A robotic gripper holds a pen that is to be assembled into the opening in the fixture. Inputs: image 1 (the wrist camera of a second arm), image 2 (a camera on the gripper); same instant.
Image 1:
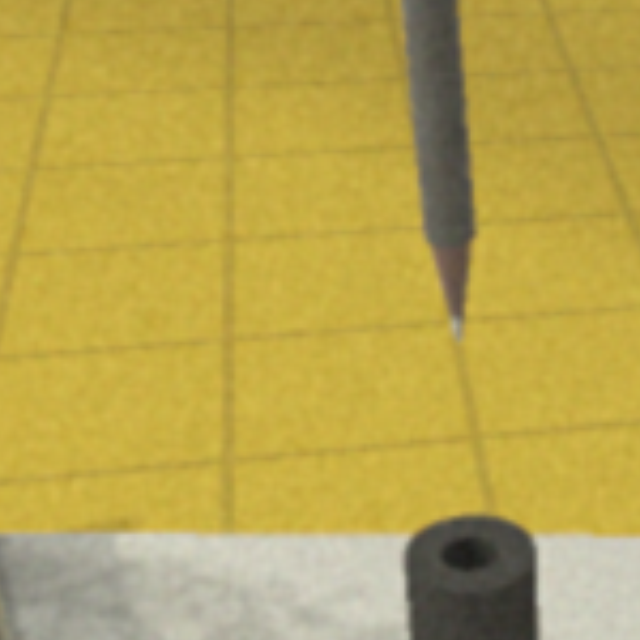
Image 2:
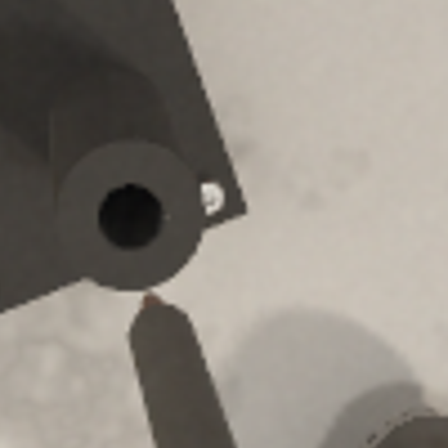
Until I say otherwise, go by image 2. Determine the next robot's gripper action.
It's lined up and straight, so slide it straight in.
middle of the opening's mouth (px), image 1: (470, 552)
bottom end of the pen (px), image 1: (459, 339)
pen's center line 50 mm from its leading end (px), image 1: (429, 0)
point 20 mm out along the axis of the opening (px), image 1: (464, 442)
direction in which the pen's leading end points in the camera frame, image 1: [-0.01, 0.85, 0.53]
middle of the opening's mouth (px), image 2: (130, 217)
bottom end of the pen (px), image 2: (148, 292)
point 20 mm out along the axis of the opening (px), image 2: (139, 255)
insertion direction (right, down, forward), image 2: [-0.02, -0.46, 0.89]
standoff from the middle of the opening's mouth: 37.4 mm
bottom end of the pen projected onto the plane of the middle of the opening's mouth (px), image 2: (130, 216)
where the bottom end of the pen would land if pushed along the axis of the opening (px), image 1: (470, 552)
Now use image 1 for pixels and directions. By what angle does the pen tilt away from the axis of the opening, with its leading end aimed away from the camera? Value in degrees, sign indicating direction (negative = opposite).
0
